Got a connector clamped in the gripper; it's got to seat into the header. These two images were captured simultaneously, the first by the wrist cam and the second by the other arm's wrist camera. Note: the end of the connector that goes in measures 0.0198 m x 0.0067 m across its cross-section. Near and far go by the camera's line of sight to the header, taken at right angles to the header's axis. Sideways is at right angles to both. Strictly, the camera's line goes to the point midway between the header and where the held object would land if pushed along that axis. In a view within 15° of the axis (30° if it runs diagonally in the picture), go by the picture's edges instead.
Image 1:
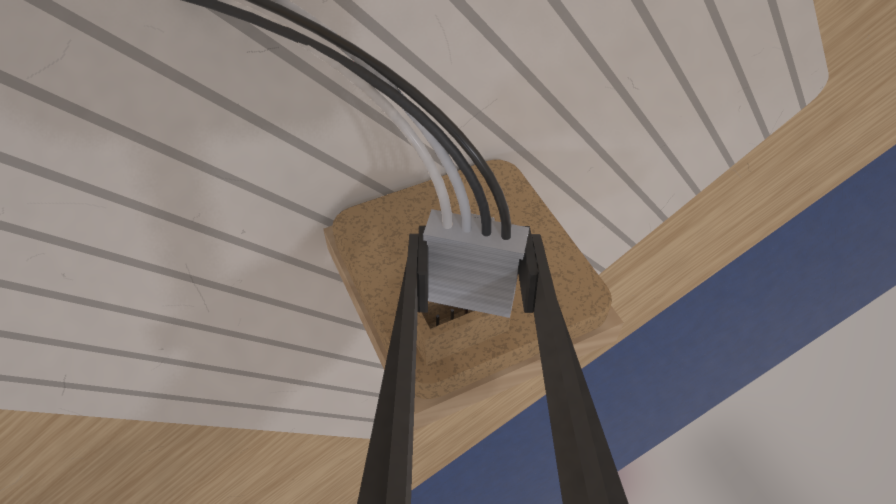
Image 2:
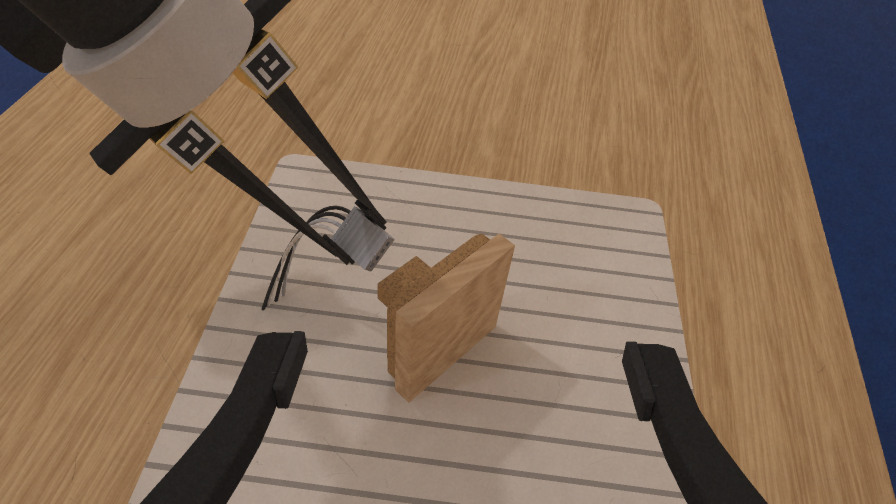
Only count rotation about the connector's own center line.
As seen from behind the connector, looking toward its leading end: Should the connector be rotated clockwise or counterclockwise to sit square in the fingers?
Counterclockwise
